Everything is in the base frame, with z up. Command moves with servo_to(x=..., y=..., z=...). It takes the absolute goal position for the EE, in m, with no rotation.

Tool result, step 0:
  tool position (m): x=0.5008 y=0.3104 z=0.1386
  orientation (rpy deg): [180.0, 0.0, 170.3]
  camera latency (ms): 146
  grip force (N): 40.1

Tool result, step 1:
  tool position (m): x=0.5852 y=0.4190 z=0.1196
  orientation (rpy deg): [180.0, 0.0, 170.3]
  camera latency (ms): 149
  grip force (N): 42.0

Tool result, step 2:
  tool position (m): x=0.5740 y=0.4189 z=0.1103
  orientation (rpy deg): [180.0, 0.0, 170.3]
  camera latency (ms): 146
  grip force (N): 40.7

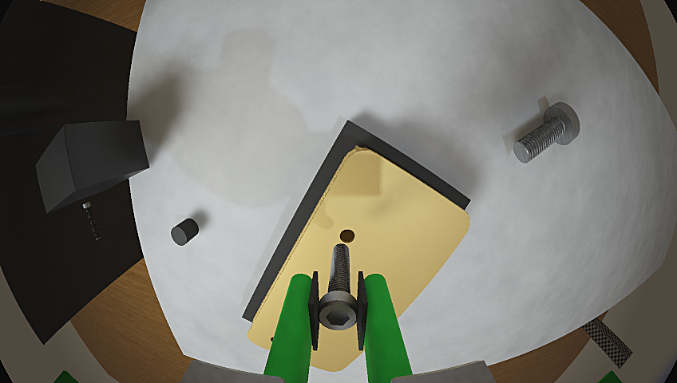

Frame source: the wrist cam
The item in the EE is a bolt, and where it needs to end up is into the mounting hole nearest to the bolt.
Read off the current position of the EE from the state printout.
x=0.5740 y=0.4189 z=0.1103
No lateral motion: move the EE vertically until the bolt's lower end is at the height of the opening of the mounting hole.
servo_to(x=0.5740, y=0.4189, z=0.0867)
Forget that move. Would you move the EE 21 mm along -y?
servo_to(x=0.5740, y=0.3979, z=0.1103)
